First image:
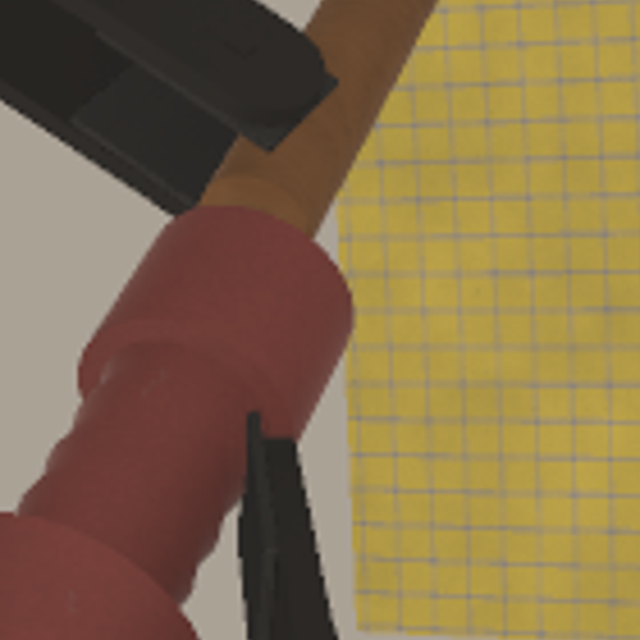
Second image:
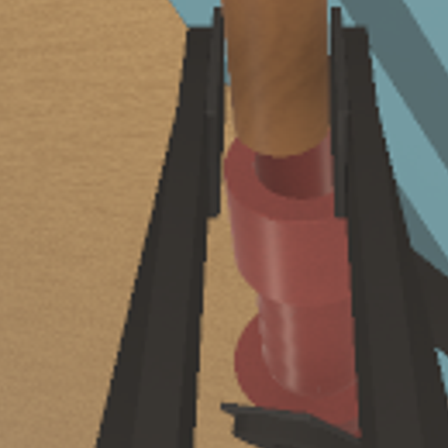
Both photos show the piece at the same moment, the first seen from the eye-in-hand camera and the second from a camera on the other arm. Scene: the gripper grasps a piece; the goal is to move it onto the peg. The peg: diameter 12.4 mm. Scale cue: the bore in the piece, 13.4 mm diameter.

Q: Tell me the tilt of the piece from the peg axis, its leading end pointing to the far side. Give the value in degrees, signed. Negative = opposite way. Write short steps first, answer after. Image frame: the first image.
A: Leading end at (251, 291)
30 mm back along its center line: (130, 503)
If it were straight, that would be at (132, 506)
The difference has a component of 1.8 px to the near side
At about 6.82 px/mm, that's 1.8 / 6.82 = 0.3 mm
Its back end leans asin(0.3 / 30) = 1° that way, so its leading end points to the far side
Answer: 1
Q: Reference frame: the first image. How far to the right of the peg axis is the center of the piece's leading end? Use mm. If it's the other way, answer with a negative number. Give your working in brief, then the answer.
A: Leading end at (251, 291), peg at (248, 234)
Gap along the axis ≈ 9.5 mm
Pushed straight on, it lands at (283, 233)
Its miss has a component of 29.9 px right
Scale that way ≈ 9.76 px/mm
Offset = 29.9 / 9.76 = 3.1 mm
Answer: 3.1
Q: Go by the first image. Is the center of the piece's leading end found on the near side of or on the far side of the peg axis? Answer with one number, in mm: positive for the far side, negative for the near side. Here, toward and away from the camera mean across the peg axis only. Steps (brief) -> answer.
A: The first image: leading end at (251, 291), peg at (248, 234)
The second image: leading end at (304, 162), peg at (283, 130)
Let g be the gap along the axis, d the offset away from the first image's camera, and s the offset to the right in the first image
s ≈ 3.1 mm
In the first image it looks 4.8 mm out along the axis: 0.7 g + 0.72 d - 0.01 s = 4.8
In the second image it looks 2.5 mm across the axis (right is positive): -1.0 d - 0.01 s = 2.5
Solving: g = 9.5 mm, d = -2.5 mm
Answer: -2.5
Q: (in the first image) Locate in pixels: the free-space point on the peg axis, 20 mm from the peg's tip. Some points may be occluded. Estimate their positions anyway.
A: (176, 361)
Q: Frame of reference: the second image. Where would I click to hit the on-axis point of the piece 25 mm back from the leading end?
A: (312, 279)
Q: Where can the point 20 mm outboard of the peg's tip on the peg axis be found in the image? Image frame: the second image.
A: (290, 231)
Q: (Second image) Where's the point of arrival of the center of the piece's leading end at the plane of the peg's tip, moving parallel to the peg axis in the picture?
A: (301, 111)
